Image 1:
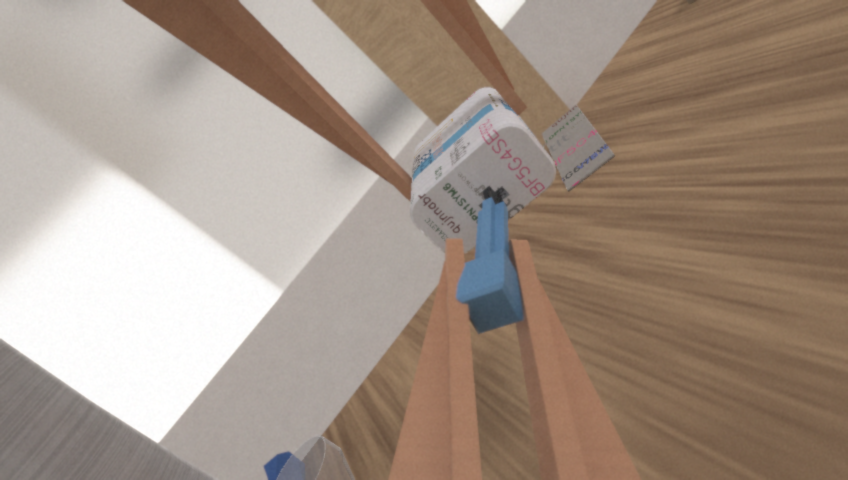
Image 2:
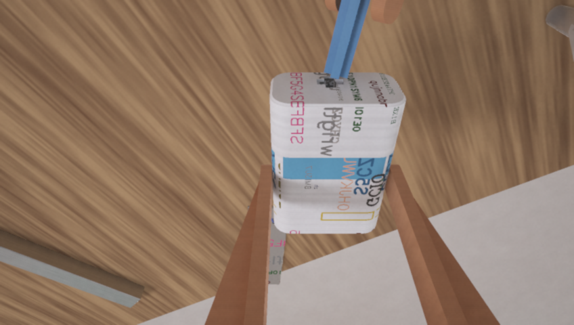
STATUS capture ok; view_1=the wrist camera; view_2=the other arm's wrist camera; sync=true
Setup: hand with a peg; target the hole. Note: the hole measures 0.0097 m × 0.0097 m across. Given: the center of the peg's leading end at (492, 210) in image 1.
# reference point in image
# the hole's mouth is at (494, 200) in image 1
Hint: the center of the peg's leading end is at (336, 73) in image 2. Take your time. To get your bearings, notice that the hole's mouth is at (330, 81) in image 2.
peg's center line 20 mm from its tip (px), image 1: (492, 244)
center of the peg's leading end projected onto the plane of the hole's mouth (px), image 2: (335, 80)
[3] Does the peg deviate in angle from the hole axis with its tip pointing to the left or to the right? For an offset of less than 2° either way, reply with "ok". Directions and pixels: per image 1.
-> right
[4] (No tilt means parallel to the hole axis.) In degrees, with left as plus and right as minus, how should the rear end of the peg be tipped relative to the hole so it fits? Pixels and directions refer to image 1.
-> -9°
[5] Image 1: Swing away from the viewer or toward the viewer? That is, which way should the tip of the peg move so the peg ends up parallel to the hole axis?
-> away
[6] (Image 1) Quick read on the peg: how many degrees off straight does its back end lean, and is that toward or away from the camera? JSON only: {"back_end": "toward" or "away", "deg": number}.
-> {"back_end": "away", "deg": 3}
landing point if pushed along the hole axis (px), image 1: (492, 207)
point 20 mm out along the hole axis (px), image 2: (335, 24)
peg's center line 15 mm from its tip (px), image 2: (347, 32)
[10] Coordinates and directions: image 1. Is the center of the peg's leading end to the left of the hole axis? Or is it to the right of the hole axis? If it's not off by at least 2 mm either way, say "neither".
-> neither
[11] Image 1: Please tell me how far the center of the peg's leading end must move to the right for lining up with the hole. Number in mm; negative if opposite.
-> 1.3
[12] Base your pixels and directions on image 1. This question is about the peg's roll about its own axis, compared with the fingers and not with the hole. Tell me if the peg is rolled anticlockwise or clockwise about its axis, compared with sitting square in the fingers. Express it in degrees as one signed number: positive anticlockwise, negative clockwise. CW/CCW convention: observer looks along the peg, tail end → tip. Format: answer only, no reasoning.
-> 30
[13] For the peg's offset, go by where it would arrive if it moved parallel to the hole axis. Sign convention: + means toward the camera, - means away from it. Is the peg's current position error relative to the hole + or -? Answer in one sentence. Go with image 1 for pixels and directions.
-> The error is -.
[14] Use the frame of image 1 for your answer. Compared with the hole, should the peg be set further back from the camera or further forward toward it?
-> Further forward
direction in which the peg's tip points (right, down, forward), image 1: [0.13, -0.53, 0.84]
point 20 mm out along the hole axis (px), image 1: (502, 226)
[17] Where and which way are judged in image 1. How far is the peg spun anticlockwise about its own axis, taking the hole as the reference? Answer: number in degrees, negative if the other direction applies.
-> -15
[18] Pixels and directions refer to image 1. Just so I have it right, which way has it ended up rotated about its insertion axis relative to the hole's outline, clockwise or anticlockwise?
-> Clockwise
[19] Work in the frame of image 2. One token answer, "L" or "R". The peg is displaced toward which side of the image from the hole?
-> R
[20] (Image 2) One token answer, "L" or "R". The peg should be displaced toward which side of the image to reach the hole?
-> L
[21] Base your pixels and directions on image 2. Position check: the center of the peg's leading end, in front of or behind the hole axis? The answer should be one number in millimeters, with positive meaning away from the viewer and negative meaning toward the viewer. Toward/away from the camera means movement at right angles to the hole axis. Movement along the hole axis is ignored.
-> 1.7
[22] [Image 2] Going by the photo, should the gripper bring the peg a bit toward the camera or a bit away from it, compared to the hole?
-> A bit toward the camera, 1.7 mm.
